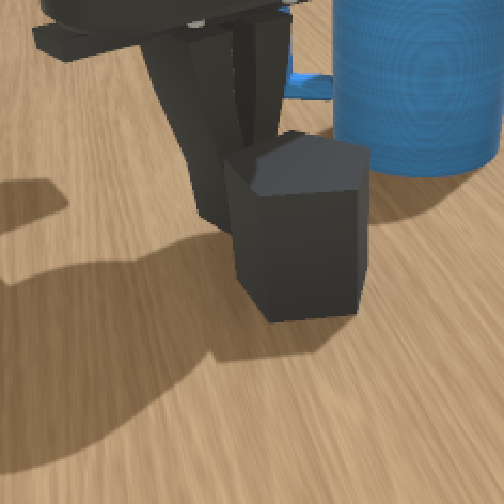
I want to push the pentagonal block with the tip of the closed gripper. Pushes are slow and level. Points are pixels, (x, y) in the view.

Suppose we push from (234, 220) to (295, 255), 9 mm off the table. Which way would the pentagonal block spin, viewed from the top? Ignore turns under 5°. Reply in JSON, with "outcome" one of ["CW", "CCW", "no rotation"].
{"outcome": "no rotation"}
